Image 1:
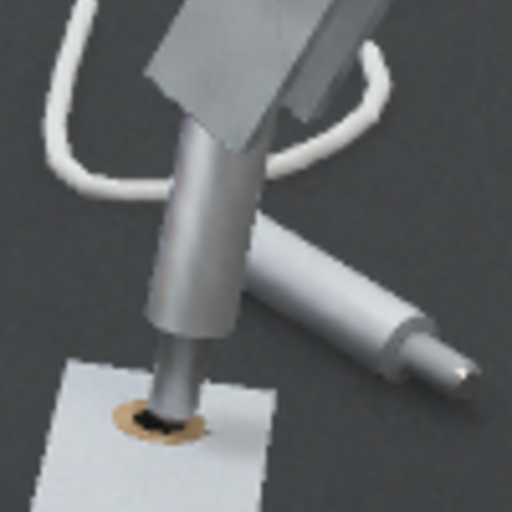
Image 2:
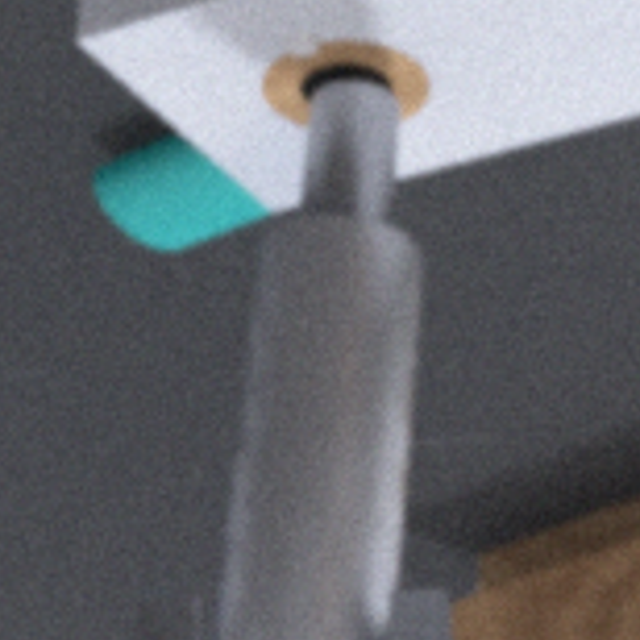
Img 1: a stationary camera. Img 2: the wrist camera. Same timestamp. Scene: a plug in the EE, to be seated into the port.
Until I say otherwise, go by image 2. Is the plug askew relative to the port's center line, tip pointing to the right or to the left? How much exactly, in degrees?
5 degrees right
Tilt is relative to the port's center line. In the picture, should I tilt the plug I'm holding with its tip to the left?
Yes
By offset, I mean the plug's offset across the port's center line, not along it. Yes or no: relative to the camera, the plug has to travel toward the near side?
No
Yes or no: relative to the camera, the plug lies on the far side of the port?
No
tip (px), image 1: (170, 415)
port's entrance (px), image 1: (159, 422)
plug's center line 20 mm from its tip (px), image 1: (205, 242)
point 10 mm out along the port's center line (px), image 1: (172, 338)
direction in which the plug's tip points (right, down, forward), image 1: [-0.14, 0.92, 0.38]
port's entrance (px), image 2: (346, 88)
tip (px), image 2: (357, 95)
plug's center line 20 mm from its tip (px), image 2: (328, 394)
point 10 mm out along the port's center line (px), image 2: (347, 229)
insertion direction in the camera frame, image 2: [-0.05, -0.90, 0.43]
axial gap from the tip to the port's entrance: 1.6 mm
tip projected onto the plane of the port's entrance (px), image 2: (356, 74)
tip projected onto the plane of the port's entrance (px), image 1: (168, 428)
